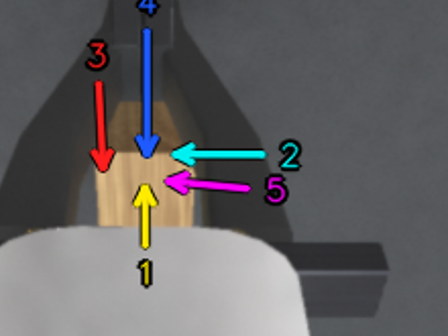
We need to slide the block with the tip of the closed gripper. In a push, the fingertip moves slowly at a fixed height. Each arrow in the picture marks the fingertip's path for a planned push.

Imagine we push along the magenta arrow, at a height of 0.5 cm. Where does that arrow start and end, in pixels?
From (247, 188) to (169, 181)

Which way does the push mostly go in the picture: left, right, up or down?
left

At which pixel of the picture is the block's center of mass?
(145, 168)

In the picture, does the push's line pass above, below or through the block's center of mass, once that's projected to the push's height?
Below it

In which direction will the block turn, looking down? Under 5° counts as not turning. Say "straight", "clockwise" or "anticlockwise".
clockwise
